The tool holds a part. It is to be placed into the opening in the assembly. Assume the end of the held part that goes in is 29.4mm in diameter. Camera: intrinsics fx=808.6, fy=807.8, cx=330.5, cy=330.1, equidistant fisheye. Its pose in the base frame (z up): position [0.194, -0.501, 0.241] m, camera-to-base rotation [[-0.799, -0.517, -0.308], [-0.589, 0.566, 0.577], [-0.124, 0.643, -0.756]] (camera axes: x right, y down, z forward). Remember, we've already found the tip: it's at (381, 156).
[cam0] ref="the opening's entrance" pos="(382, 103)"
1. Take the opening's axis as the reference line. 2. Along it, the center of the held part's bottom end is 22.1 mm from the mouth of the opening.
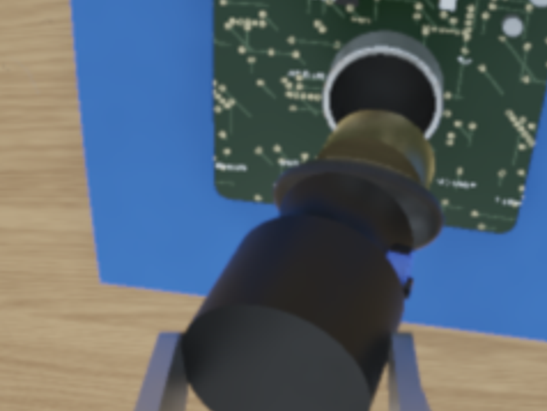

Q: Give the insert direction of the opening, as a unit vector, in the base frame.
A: [0.00, 0.00, -1.00]
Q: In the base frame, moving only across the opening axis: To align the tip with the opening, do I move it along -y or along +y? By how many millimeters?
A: -y, 3.6 mm
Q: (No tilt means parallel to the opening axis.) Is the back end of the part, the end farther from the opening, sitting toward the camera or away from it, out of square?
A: Away from it
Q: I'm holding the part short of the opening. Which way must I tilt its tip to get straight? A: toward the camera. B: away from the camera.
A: B
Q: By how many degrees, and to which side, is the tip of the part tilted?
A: 9° to the right
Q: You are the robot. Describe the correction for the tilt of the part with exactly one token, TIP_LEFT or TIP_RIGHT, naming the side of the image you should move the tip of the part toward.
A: TIP_LEFT
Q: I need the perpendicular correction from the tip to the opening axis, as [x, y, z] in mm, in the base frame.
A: [4.6, -3.6, 0.0]
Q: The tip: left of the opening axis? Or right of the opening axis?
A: Right
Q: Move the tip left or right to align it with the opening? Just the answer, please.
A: Left
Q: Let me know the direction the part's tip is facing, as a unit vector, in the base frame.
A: [-0.11, -0.13, -0.99]
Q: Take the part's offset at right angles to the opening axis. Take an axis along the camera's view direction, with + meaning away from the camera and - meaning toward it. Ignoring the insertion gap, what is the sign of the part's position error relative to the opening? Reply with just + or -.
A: +
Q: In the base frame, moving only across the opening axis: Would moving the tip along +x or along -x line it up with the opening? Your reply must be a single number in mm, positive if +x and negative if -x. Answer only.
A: 4.6
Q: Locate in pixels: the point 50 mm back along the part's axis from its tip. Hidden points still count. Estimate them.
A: (327, 268)
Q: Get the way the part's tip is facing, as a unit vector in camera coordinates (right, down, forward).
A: [0.29, -0.65, 0.70]
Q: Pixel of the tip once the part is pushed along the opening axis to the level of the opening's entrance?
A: (386, 121)
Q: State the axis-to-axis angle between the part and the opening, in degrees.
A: 10°
